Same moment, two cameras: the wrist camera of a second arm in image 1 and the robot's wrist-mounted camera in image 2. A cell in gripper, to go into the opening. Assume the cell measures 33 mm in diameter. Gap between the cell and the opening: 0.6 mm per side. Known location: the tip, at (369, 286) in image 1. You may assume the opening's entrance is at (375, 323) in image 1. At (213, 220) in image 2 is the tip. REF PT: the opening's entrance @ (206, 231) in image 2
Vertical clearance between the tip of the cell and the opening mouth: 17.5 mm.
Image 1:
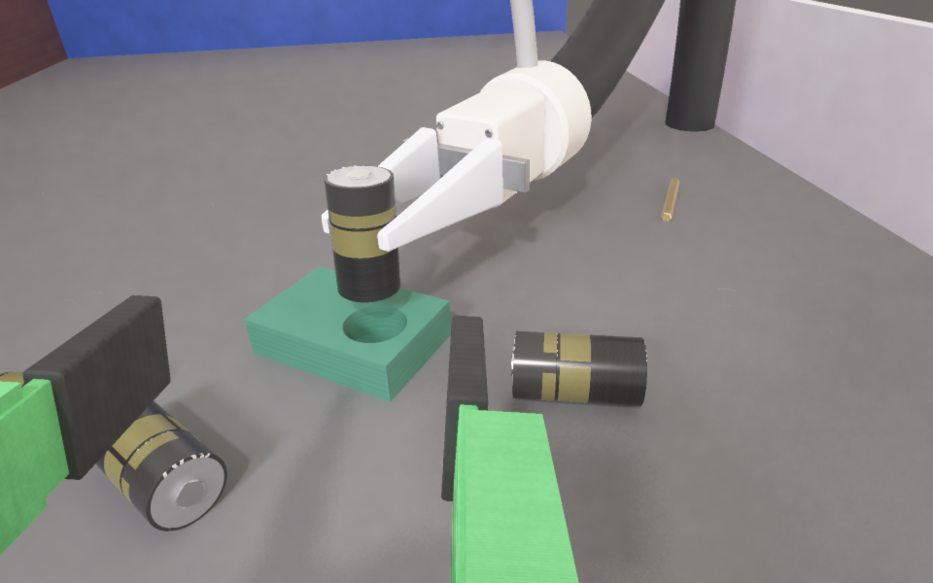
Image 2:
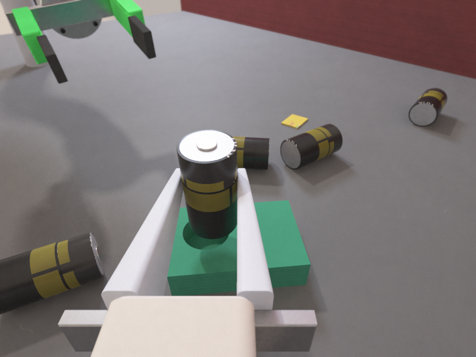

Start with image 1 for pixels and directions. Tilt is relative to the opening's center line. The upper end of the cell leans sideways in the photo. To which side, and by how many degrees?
Right, 2°
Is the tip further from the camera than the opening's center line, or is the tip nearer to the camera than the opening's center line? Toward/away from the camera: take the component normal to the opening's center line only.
Further
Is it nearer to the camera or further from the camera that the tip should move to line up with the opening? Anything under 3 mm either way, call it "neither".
Nearer
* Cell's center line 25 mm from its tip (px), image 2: (211, 193)
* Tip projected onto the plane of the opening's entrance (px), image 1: (373, 314)
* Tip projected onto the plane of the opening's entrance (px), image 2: (214, 237)
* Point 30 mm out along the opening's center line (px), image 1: (368, 274)
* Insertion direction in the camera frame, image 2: [0.00, 0.79, 0.61]
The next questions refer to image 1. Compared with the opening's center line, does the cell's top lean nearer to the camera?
No
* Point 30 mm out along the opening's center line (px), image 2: (203, 200)
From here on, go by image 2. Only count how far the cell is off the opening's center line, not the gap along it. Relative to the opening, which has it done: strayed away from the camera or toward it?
toward
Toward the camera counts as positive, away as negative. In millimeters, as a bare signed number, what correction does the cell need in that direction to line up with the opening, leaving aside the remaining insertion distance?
-7
